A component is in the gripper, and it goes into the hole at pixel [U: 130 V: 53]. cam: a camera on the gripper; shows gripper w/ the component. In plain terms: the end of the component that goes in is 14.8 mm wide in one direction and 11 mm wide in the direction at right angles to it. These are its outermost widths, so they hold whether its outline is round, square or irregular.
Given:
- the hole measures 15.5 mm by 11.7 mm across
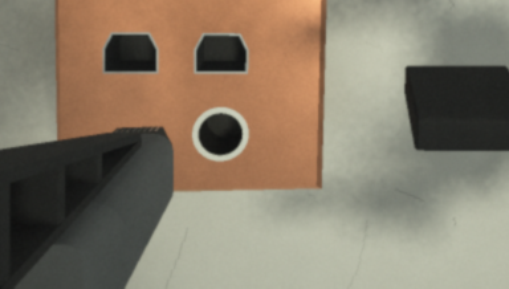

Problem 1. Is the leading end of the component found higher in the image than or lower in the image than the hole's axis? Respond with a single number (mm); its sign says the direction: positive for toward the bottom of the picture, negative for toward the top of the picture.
14.0
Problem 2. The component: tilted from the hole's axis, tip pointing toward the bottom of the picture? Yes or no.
yes
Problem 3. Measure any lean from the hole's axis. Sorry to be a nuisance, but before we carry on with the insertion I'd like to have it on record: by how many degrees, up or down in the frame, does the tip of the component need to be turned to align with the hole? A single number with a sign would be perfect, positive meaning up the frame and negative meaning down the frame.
+4.4°
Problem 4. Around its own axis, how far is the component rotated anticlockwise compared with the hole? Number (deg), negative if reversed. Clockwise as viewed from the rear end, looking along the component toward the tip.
1.1
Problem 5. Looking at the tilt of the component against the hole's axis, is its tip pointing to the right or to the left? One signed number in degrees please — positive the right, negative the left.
-1.1
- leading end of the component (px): (140, 149)
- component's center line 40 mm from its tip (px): (60, 245)
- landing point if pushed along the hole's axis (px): (179, 95)
